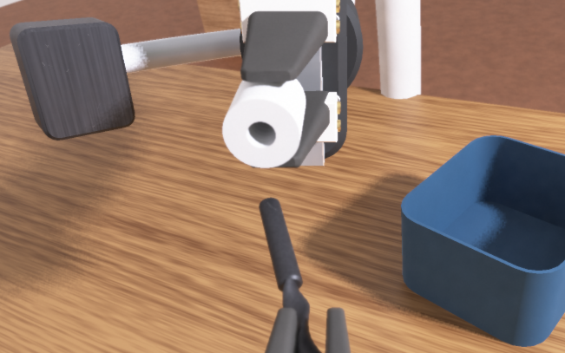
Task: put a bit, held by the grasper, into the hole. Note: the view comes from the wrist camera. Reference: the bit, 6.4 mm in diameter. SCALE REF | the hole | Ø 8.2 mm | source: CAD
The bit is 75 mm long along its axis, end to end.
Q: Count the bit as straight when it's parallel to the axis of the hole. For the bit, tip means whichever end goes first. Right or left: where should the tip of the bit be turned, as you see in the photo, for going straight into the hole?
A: right
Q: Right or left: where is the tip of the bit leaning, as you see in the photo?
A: left
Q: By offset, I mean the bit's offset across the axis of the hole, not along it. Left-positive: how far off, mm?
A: -6.9 mm
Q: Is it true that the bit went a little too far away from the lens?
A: Yes
